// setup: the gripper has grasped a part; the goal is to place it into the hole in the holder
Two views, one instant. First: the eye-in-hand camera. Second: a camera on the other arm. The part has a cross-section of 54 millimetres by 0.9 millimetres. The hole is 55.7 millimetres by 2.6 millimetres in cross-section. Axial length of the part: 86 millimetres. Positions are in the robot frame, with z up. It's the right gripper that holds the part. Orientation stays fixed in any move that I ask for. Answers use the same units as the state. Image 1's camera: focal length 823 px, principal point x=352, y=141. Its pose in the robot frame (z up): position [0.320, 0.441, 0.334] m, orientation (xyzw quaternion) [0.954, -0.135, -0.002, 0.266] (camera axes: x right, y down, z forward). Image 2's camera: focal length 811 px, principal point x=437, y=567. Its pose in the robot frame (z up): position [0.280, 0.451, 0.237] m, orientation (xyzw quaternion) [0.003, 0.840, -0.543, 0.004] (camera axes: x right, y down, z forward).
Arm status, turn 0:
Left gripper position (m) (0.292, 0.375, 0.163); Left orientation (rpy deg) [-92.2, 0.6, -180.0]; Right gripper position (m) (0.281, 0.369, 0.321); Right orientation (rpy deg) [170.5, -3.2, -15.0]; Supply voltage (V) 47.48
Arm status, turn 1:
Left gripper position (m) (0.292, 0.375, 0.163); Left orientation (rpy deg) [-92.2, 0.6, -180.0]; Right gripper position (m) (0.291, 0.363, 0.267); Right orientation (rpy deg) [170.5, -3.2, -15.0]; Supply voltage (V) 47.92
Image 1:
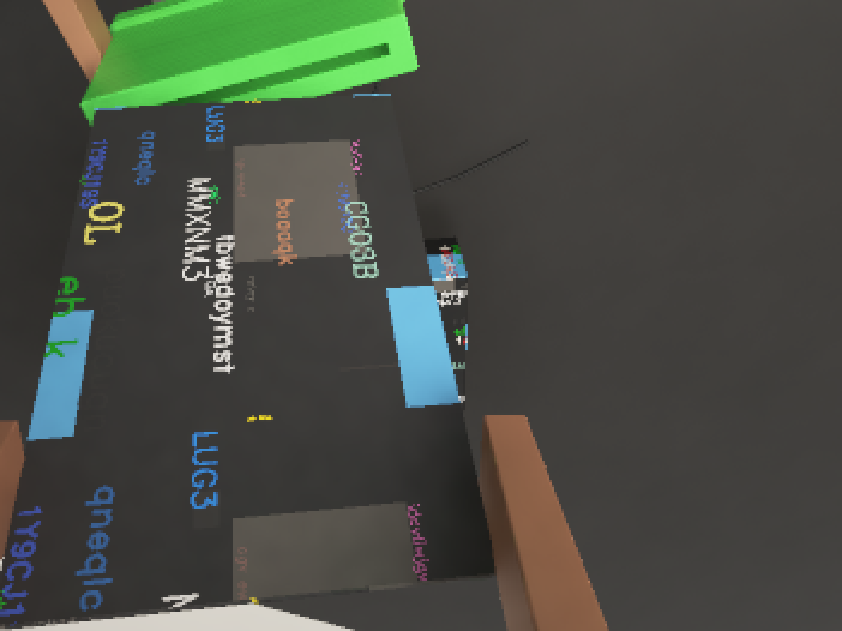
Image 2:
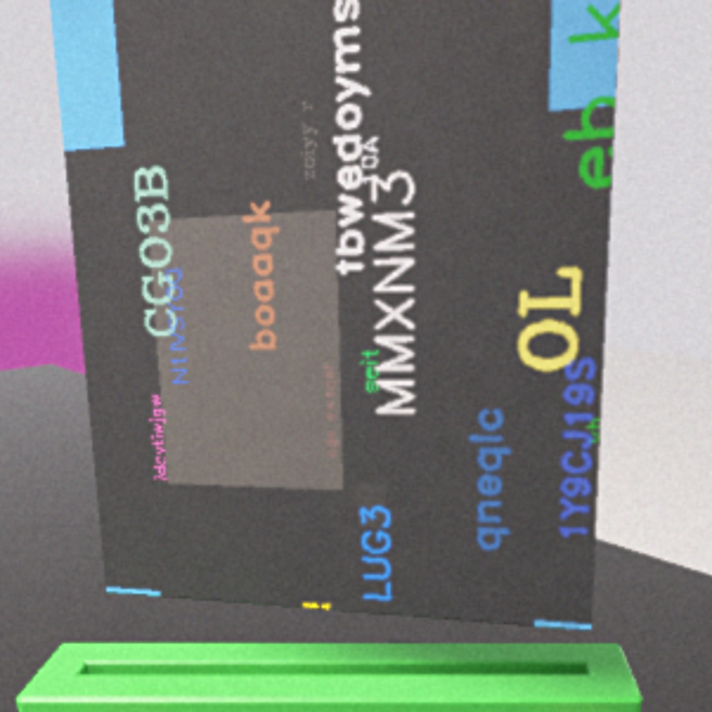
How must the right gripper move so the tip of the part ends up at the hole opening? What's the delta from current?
(0.000, -0.001, -0.008)
